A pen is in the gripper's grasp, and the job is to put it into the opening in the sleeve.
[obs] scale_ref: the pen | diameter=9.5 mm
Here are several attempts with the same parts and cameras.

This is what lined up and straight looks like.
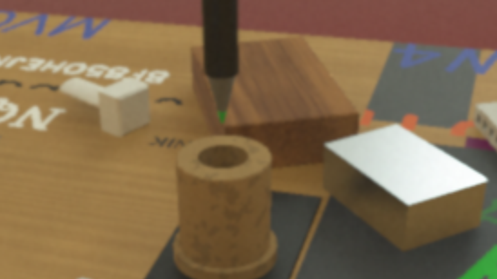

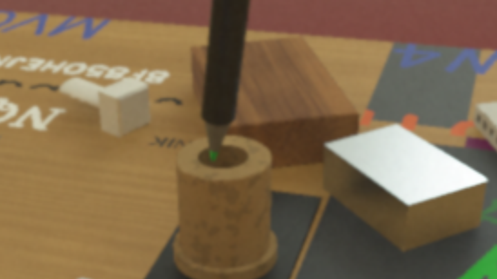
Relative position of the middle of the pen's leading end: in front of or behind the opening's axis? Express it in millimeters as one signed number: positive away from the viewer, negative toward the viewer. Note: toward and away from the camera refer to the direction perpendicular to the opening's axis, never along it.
-3
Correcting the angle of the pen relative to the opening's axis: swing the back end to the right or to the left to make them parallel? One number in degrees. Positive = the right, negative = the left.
-6.5
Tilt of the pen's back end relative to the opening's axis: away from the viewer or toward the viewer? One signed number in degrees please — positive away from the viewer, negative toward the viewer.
-8.5
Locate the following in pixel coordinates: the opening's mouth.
[223, 156]

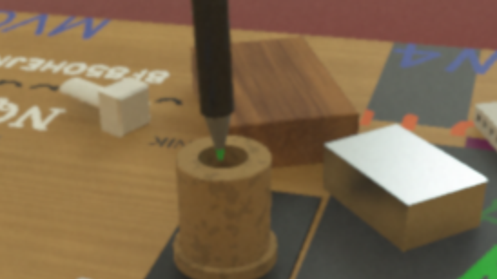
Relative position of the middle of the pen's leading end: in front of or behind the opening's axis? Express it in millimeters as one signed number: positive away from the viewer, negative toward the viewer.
-5
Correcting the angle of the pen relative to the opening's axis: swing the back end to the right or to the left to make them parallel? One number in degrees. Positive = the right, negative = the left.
2.3
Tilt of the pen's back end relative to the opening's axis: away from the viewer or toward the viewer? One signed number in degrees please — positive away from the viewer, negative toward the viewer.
0.4
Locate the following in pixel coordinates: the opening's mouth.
[223, 156]

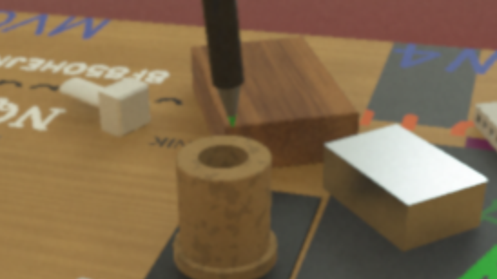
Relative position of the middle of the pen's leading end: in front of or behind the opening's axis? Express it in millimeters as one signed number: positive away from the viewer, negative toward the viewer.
14
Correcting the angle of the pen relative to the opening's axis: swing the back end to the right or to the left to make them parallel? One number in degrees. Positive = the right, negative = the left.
4.6
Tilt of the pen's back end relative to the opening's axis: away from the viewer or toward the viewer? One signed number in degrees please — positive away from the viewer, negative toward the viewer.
-5.5
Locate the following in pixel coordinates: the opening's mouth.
[223, 156]

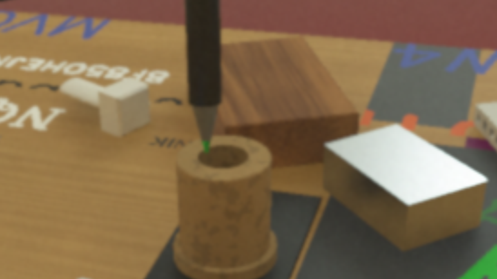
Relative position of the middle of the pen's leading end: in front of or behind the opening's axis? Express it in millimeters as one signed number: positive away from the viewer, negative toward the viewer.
1
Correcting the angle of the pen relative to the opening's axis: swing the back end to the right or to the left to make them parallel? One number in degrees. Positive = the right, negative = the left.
-0.2
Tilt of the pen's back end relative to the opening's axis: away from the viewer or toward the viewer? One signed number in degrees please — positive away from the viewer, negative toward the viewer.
6.6
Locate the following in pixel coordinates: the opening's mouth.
[223, 156]

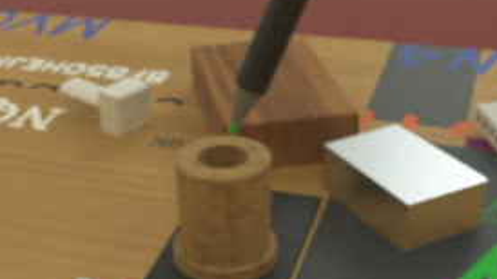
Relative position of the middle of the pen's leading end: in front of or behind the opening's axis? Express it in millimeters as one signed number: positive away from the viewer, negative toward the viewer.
0
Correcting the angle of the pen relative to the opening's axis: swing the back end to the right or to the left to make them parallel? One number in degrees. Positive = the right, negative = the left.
-23.1
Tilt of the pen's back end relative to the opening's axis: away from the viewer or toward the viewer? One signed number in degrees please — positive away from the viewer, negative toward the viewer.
5.3
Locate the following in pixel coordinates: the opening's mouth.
[223, 156]
